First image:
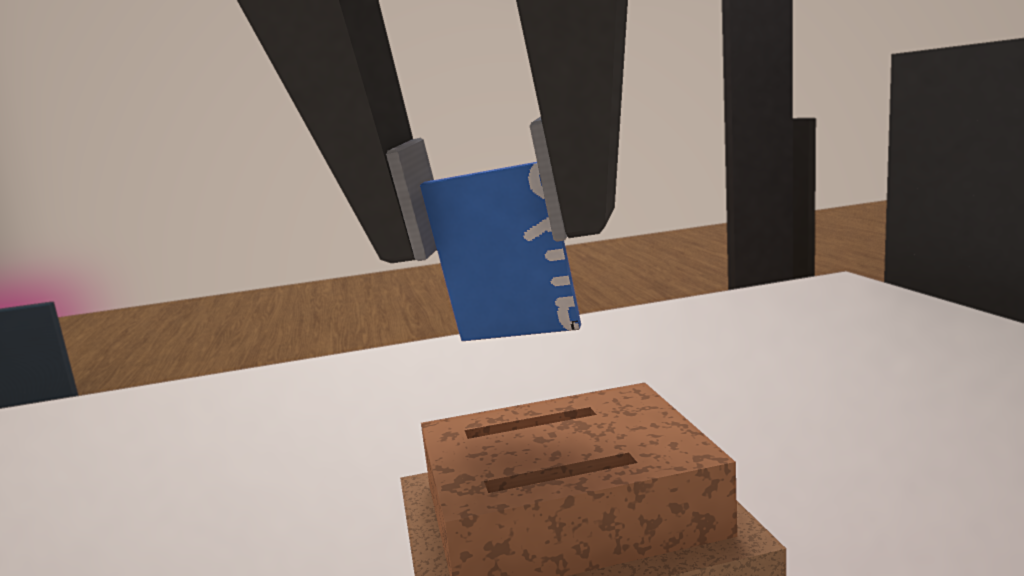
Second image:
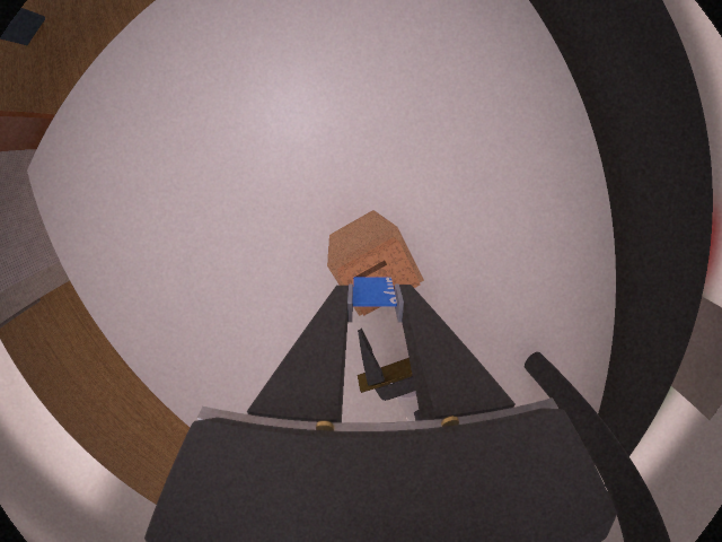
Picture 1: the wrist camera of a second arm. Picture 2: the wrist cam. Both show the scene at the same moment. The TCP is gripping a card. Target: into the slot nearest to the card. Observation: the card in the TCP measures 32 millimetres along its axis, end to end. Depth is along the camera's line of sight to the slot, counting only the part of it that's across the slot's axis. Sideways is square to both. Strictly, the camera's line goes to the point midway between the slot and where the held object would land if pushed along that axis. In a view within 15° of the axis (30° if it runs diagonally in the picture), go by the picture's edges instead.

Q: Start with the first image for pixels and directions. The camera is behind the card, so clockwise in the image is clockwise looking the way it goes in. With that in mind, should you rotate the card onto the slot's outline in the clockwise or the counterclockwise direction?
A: Rotate it in the counterclockwise direction.
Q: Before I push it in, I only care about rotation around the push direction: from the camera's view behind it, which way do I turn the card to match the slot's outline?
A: Counterclockwise
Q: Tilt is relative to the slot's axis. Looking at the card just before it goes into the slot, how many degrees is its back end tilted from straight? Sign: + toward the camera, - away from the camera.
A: +4.0°
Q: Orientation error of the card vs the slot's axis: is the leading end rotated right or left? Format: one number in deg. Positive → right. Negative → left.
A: 7.2
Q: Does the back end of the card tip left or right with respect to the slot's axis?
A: Left
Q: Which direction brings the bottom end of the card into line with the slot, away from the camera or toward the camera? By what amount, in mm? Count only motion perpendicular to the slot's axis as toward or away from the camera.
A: Toward, 1.4 mm
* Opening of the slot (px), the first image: [530, 422]
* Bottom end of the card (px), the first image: [520, 334]
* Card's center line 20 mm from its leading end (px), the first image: [497, 235]
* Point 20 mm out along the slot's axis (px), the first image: [521, 325]
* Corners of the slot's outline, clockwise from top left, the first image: [464, 430], [590, 407], [596, 414], [467, 438]
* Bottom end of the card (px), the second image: [372, 278]
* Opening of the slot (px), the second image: [370, 271]
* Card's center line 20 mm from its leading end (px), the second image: [373, 294]
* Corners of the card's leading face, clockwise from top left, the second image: [353, 277], [391, 277], [391, 280], [353, 280]
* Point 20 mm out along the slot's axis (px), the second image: [374, 281]
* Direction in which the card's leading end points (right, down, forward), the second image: [0.00, -0.42, 0.91]
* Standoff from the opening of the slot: 18.0 mm
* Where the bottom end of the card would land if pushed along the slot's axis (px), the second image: [368, 269]
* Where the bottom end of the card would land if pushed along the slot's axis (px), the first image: [528, 419]
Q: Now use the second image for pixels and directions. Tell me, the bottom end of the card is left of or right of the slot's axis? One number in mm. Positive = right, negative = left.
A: -0.3
